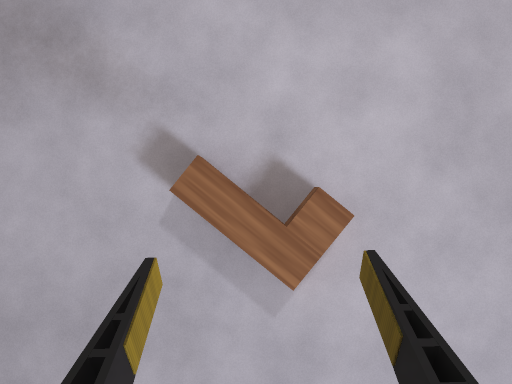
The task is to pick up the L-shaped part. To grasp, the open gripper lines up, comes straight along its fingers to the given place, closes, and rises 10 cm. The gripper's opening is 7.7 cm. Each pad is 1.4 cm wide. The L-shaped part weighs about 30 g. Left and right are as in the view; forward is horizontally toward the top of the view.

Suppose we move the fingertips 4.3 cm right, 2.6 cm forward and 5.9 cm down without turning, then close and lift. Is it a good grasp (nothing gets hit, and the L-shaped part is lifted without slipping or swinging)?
No
